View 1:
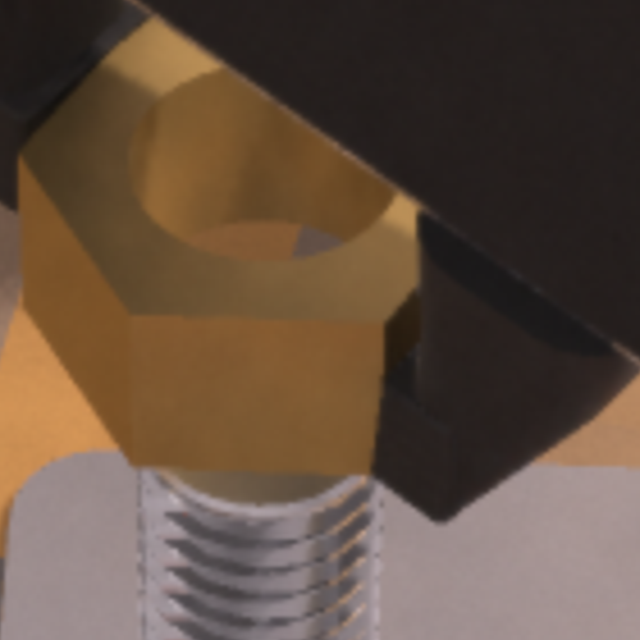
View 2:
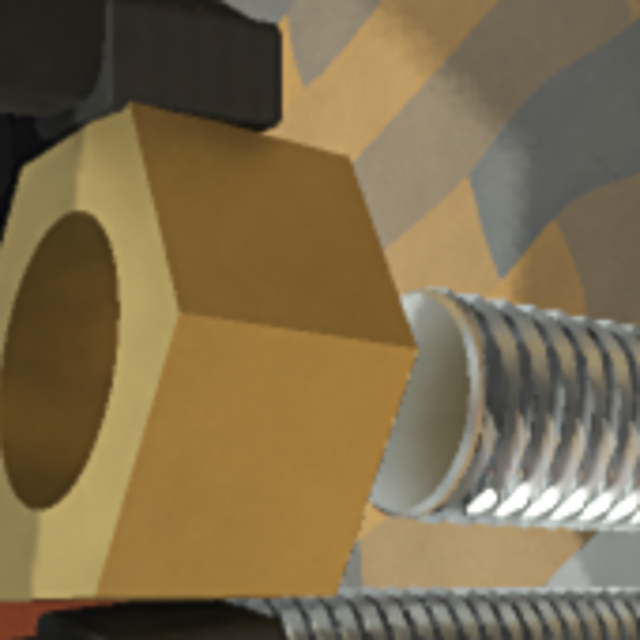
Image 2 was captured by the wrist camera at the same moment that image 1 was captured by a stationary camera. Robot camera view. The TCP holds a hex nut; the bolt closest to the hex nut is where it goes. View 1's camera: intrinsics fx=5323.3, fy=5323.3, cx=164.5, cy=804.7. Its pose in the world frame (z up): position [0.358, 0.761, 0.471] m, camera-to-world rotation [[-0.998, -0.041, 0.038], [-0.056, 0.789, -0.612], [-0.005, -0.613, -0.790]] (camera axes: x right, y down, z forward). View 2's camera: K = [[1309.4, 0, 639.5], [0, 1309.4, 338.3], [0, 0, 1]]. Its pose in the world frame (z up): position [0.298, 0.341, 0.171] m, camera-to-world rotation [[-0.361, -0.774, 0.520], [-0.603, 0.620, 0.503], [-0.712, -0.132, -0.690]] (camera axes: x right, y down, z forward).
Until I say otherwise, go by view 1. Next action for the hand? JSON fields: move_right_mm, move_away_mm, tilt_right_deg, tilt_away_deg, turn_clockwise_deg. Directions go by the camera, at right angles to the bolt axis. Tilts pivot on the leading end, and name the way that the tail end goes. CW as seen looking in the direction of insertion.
{"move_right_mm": 0.0, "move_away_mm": -0.2, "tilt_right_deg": 0, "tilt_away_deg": 0, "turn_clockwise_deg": 0}
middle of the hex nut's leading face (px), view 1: [263, 317]
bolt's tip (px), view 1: [261, 419]
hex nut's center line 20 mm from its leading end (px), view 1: [265, 164]
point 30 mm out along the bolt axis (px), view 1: [264, 195]
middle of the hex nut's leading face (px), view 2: [280, 385]
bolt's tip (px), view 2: [403, 401]
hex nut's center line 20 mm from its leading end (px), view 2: [59, 359]
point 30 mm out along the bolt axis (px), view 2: [103, 366]
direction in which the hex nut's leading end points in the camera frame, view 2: [0.71, 0.13, 0.69]
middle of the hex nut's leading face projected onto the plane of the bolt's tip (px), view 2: [404, 400]
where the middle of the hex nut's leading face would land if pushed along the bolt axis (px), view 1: [261, 417]
